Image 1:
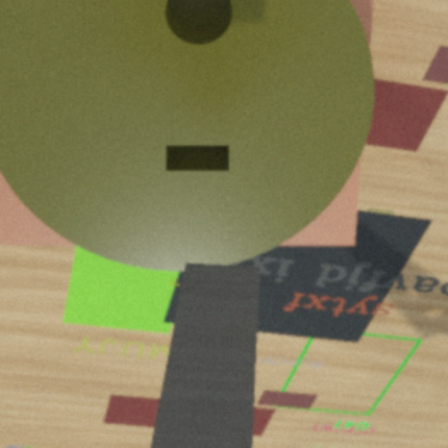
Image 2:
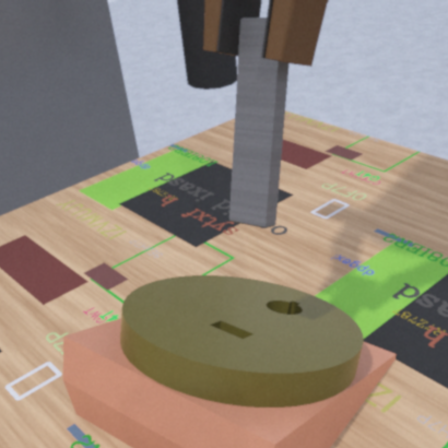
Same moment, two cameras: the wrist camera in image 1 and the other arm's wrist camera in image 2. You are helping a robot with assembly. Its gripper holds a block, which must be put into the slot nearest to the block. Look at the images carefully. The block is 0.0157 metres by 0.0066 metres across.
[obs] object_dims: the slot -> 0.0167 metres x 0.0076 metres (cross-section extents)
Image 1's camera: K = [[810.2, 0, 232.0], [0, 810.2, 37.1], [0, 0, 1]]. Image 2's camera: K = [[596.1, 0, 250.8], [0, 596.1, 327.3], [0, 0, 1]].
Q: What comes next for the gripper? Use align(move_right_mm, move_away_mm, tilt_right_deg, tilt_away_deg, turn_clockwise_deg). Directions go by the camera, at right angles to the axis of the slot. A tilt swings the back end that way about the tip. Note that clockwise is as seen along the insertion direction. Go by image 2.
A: align(-2.1, 7.4, 4, -3, 0)
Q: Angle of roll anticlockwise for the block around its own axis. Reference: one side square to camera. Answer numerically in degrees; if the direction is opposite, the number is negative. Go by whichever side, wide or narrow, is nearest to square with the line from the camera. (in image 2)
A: -34
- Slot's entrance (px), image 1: (197, 158)
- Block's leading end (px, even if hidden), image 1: (222, 276)
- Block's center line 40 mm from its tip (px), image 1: (206, 419)
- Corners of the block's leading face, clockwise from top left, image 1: (188, 263), (257, 267), (256, 289), (188, 285)
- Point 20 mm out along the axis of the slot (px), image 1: (196, 196)
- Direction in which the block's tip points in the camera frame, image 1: [0.06, -0.31, 0.95]
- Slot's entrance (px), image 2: (231, 329)
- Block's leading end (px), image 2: (252, 224)
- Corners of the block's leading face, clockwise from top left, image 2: (231, 221), (240, 220), (273, 226), (264, 228)
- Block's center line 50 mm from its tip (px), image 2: (262, 72)
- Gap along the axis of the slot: 45.1 mm
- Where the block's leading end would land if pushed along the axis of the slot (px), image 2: (235, 337)
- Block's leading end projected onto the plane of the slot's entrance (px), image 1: (219, 175)
